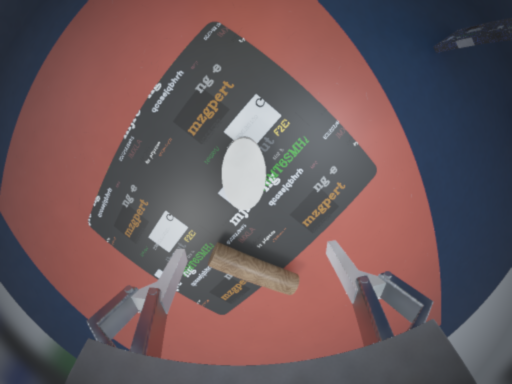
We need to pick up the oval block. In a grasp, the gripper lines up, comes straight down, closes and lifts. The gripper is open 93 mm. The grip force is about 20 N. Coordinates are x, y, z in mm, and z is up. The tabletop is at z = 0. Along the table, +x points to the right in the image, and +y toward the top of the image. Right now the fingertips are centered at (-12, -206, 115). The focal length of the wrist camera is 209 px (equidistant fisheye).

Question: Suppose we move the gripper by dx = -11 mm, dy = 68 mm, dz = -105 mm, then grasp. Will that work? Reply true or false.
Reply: false
